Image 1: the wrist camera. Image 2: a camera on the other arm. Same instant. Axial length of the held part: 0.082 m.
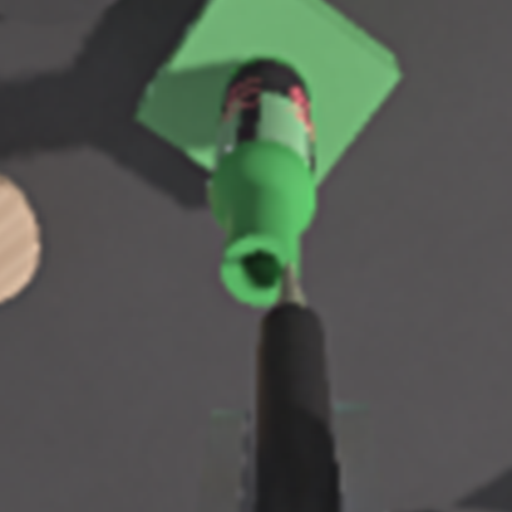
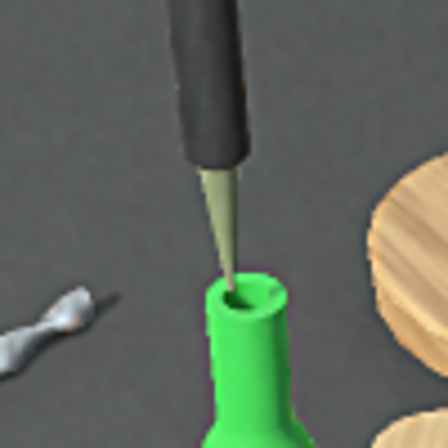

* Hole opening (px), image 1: [259, 270]
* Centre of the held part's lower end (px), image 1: [288, 264]
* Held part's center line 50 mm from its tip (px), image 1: [294, 436]
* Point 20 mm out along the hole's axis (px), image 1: [257, 325]
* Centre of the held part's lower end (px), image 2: [231, 288]
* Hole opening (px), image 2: [245, 296]
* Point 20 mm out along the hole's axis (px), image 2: [236, 182]
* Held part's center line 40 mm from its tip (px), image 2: [205, 33]
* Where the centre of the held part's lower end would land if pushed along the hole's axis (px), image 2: [234, 318]
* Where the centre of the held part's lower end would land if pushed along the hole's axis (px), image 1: [287, 251]

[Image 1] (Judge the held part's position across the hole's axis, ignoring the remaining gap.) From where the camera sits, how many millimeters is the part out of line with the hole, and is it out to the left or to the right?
4 mm, to the right

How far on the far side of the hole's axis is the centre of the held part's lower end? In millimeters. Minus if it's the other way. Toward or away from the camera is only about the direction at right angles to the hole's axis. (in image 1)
-3

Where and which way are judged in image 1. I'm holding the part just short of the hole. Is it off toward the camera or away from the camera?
It's off toward the camera.

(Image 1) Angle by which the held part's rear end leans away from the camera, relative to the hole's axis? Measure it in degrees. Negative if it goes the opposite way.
1
